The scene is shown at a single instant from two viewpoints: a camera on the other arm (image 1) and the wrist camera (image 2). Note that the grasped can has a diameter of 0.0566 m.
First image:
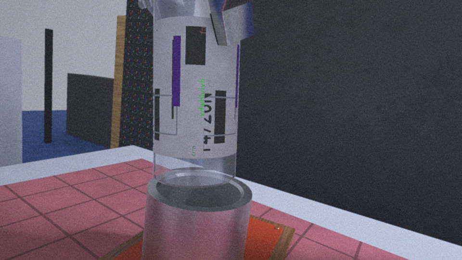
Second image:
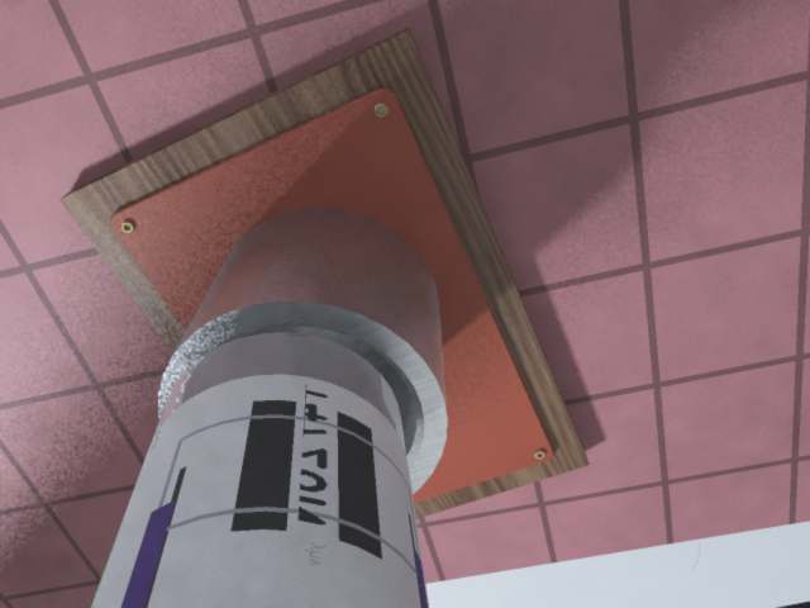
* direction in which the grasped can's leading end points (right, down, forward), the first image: [-0.03, 0.99, 0.10]
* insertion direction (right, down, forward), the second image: [0.01, -0.50, 0.87]
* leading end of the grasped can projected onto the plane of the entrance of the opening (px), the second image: (291, 401)
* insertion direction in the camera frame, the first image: [-0.12, 0.98, 0.16]
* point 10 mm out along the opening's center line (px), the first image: (202, 174)
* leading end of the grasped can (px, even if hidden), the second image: (285, 428)
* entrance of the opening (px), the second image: (303, 426)
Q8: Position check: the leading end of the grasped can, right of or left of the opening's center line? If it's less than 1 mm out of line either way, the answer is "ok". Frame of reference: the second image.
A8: left
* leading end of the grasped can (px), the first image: (195, 176)
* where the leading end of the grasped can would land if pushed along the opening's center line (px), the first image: (193, 190)
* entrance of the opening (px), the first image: (200, 187)
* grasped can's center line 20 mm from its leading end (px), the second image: (279, 486)
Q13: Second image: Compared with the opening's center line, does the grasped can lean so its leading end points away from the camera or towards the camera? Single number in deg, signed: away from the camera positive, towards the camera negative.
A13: 3
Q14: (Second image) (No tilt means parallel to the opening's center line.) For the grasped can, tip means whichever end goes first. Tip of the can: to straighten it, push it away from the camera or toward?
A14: Toward
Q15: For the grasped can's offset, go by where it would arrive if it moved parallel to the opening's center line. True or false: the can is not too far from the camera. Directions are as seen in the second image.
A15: True
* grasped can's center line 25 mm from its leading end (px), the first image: (195, 140)
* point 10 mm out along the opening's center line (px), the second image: (298, 452)
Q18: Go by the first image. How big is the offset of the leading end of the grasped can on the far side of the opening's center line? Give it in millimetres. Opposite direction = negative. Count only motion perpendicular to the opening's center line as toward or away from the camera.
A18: -6.8
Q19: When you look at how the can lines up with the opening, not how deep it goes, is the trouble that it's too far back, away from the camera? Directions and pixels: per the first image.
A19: No
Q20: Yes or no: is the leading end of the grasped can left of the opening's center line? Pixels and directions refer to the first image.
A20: yes
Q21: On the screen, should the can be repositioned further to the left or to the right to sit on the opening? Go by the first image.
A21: It should be repositioned further to the right.
